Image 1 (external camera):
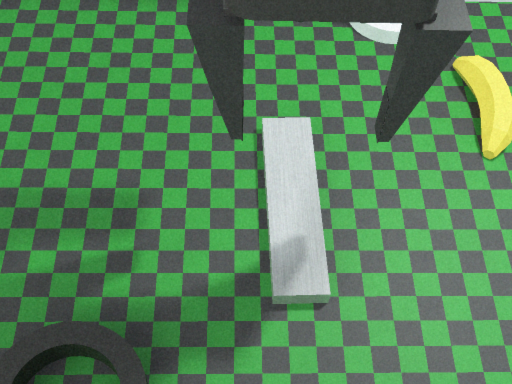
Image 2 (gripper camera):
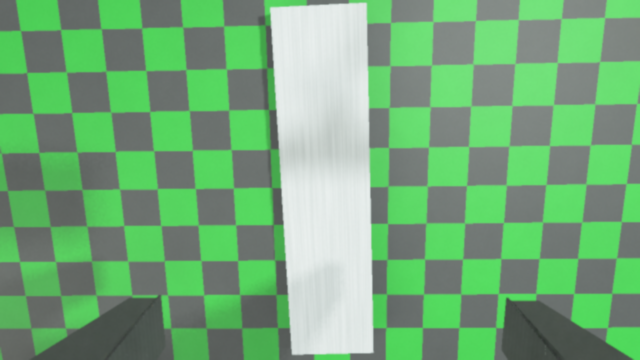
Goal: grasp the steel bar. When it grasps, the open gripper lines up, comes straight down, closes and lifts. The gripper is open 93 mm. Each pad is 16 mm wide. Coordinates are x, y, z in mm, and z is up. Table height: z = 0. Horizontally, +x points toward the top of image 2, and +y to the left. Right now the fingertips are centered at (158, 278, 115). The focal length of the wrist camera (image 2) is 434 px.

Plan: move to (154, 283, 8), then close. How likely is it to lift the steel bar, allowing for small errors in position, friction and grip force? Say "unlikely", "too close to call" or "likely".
likely

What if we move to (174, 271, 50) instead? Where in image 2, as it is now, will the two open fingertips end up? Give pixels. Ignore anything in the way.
(236, 204) and (462, 204)

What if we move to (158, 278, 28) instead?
(233, 224) and (431, 225)

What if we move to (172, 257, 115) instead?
(238, 274) and (590, 276)

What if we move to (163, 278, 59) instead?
(215, 237) and (449, 238)

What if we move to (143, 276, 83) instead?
(207, 313) and (471, 316)

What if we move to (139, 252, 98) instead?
(270, 347) and (561, 351)
